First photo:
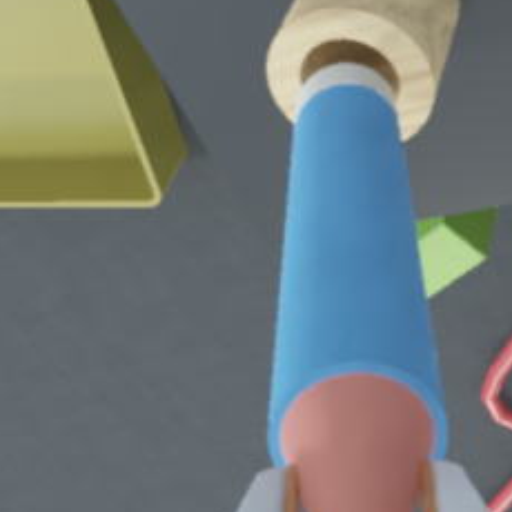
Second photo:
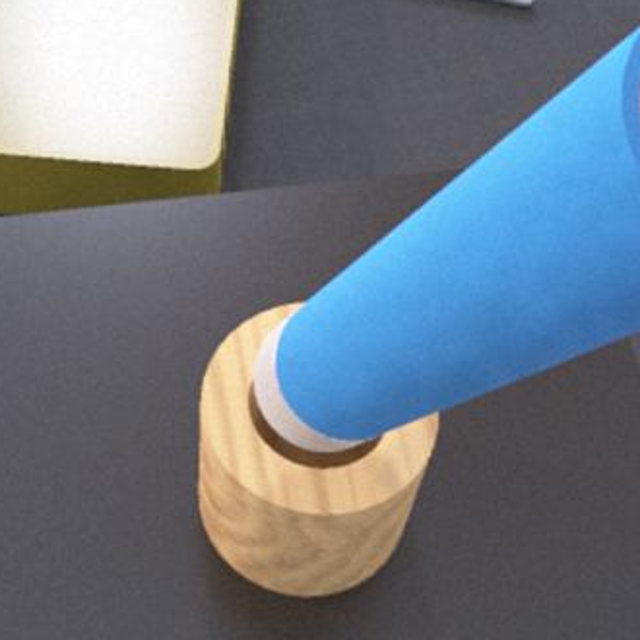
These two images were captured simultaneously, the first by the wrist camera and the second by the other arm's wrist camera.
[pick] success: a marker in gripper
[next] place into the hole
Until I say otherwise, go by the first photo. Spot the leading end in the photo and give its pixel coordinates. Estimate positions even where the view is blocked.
(346, 109)

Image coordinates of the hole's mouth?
(349, 82)

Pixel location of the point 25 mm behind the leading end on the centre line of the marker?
(348, 162)

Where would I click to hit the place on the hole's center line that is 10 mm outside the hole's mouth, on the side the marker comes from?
(337, 112)

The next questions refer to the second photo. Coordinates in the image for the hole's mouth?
(319, 403)

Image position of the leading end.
(319, 382)

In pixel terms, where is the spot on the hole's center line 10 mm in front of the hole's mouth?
(326, 368)

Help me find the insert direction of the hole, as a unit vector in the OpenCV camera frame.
[0.01, 0.56, 0.83]

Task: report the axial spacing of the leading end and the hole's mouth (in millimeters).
8

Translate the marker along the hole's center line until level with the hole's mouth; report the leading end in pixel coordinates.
(314, 410)

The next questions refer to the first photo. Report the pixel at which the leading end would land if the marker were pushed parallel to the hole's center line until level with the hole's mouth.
(356, 84)

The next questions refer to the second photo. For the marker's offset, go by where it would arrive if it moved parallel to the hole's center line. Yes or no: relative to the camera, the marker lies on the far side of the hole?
No

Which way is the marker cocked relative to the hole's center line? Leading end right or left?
left

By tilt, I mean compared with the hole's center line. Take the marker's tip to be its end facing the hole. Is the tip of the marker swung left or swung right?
It's swung left.

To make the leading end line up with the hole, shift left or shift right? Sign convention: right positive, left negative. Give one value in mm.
0

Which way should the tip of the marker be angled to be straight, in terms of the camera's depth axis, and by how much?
Toward the camera, 15.4°

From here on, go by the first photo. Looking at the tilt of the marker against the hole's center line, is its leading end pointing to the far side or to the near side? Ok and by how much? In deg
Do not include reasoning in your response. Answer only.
19.6 deg to the far side

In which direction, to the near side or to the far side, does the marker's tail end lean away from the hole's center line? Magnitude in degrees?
19.6 deg to the near side
